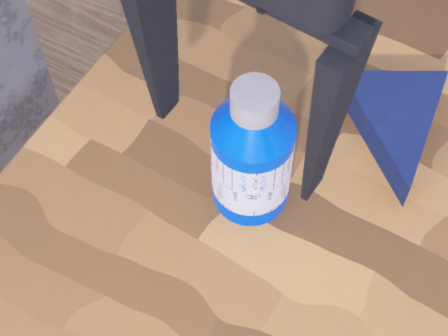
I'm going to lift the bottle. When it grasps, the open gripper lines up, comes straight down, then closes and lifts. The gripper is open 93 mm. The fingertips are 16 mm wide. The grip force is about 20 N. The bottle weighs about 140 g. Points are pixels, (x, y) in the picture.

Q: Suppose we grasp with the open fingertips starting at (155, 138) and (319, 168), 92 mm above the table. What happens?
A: The fingers miss it, and close on air.
